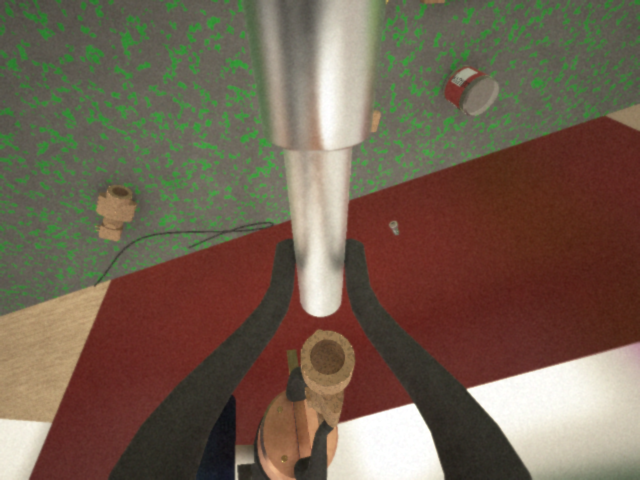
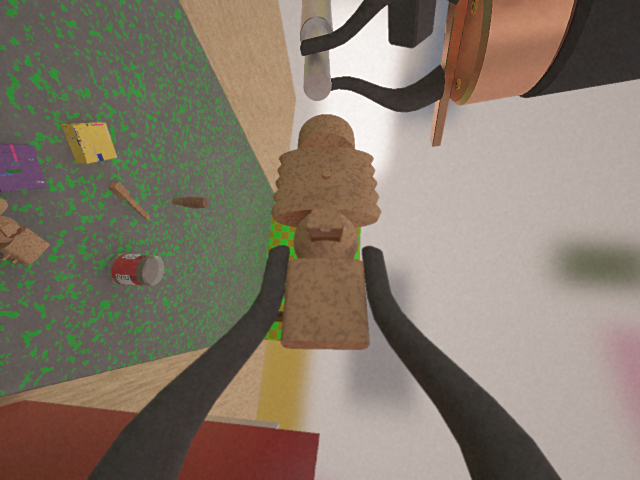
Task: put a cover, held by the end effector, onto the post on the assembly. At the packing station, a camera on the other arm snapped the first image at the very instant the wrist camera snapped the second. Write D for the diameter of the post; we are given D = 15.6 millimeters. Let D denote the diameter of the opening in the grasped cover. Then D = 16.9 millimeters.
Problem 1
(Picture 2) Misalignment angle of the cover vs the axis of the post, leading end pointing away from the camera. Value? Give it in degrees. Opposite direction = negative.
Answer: 1

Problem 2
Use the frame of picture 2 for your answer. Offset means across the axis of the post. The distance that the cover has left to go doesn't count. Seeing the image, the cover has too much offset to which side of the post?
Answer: The right

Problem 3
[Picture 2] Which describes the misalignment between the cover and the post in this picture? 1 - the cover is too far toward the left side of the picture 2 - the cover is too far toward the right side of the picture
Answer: 2

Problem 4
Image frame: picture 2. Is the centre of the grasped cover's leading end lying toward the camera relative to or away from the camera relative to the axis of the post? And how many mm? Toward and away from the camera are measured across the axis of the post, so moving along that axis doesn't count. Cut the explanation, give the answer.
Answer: Away, 1.9 mm

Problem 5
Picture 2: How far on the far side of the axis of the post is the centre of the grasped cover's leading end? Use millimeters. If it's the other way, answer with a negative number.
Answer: 1.9

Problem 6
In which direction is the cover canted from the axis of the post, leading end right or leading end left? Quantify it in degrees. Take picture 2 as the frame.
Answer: Right, 2°

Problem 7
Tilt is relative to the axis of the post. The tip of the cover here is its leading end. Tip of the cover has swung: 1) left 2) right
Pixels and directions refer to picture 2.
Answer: 2
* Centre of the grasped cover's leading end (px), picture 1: [327, 356]
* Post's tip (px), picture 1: [320, 298]
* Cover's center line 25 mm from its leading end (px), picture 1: [326, 374]
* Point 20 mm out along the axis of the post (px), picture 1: [321, 325]
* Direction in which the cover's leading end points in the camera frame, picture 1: [0.01, -0.72, -0.69]
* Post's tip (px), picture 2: [317, 87]
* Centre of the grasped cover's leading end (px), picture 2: [326, 140]
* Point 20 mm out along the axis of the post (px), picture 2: [317, 108]
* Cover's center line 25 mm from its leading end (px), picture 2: [326, 177]
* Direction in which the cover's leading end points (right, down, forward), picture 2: [0.02, -0.84, 0.54]
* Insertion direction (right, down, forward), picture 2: [-0.01, -0.85, 0.53]
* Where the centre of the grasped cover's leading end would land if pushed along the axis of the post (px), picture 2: [324, 90]
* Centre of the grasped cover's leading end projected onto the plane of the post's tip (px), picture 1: [328, 306]

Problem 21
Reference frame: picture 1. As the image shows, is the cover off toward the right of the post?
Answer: Yes

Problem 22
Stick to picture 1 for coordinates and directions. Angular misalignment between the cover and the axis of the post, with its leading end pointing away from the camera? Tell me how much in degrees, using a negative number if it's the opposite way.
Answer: -1

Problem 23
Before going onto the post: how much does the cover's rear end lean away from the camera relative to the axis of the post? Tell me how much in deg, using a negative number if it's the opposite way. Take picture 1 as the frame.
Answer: 1
